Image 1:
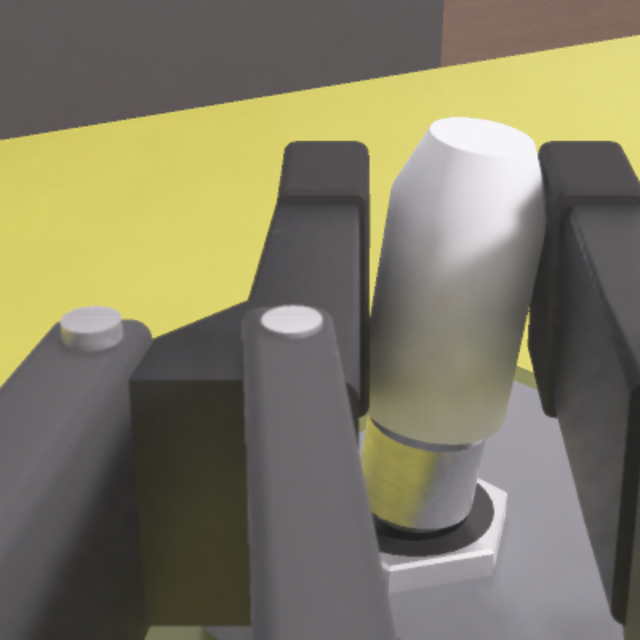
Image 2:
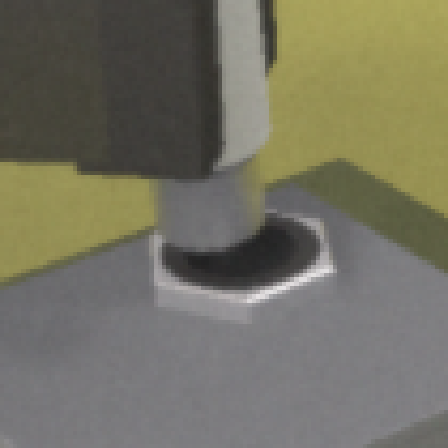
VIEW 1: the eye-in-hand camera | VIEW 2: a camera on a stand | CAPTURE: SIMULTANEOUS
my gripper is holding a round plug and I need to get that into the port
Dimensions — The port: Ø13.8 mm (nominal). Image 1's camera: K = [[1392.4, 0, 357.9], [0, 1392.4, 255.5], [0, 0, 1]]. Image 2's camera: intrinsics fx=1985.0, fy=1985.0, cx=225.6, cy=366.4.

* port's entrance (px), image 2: (240, 249)
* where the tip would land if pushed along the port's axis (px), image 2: (212, 247)

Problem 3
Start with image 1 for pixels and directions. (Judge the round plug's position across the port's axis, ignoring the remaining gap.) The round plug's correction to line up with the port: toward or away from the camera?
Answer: Away

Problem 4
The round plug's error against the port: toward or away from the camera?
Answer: Toward
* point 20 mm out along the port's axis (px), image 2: (231, 97)
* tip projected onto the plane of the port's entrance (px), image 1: (410, 523)
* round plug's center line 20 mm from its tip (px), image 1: (440, 355)
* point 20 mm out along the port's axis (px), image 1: (417, 355)
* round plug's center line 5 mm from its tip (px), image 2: (207, 197)

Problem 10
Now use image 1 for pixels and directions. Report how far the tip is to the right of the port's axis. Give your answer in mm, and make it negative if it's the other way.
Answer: 0.1
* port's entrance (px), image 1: (410, 506)
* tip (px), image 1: (411, 508)
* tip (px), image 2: (211, 232)

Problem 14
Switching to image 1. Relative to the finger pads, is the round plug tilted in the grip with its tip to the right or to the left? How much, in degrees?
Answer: 8° left

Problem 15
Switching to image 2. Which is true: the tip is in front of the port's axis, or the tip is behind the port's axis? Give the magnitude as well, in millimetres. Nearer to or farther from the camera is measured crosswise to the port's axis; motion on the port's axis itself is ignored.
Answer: 1.0 mm behind

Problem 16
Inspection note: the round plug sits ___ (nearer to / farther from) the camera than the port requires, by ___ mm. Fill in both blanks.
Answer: Farther from, 1.0 mm
